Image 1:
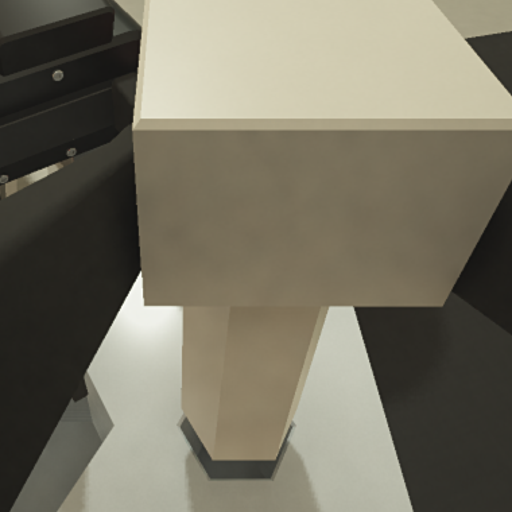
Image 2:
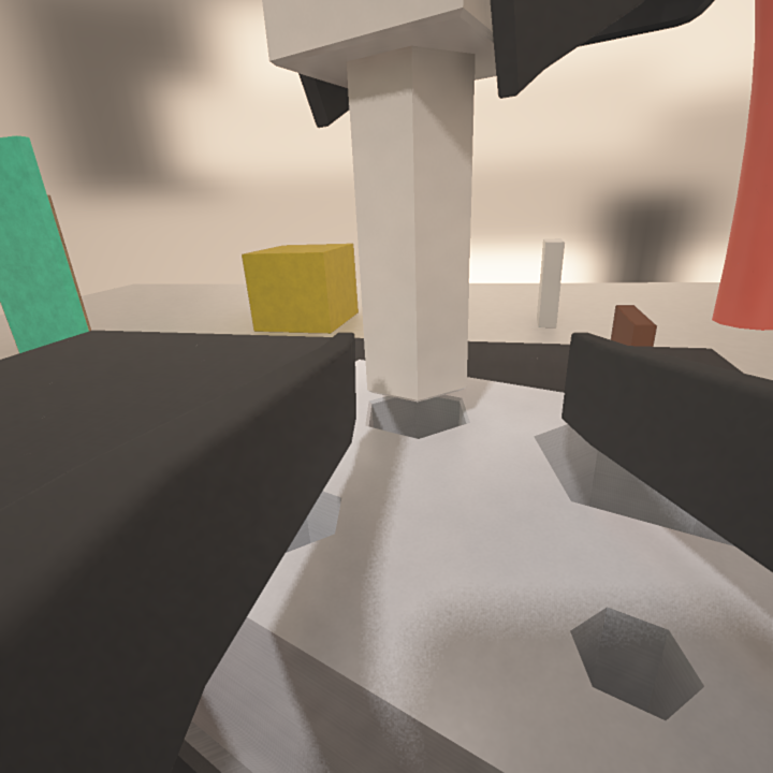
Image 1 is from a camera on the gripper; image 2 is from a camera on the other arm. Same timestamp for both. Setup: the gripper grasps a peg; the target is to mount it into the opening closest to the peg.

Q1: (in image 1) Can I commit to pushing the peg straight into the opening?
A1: Yes. It's lined up and straight, so guide it straight in.
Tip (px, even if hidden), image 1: (238, 409)
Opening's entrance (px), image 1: (236, 425)
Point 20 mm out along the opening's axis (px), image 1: (241, 395)
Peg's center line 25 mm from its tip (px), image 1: (245, 367)
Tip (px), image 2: (415, 381)
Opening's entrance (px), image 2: (416, 411)
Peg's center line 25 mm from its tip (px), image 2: (414, 307)
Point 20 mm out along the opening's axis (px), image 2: (415, 355)
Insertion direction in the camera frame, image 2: [0.05, 0.92, 0.38]
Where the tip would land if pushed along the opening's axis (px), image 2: (416, 411)
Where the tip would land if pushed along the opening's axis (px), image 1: (236, 425)
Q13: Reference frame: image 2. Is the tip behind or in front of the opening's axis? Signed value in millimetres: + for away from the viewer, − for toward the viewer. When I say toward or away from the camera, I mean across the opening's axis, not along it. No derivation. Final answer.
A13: 0
